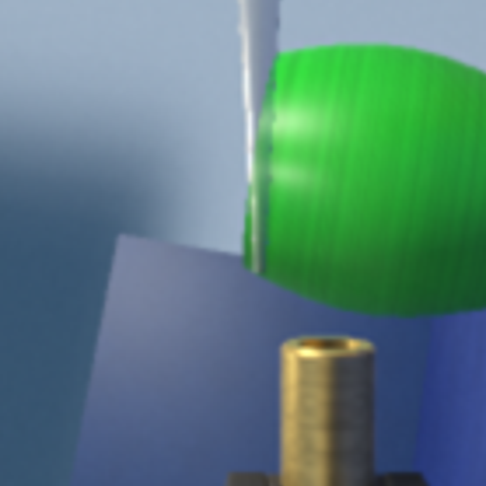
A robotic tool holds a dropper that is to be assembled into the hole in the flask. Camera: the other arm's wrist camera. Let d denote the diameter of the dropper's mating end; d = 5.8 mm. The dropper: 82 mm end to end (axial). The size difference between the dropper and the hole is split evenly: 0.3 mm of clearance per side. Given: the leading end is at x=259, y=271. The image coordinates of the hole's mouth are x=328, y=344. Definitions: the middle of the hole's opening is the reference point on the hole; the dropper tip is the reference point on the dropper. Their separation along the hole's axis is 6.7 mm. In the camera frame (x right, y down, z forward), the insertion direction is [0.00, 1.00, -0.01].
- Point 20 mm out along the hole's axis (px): x=328, y=150
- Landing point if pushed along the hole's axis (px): x=259, y=333
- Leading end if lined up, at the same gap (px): x=328, y=278

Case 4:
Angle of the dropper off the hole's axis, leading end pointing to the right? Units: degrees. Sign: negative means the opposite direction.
0

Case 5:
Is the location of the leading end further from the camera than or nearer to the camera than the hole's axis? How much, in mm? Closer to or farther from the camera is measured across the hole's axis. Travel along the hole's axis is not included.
Further, 5.4 mm
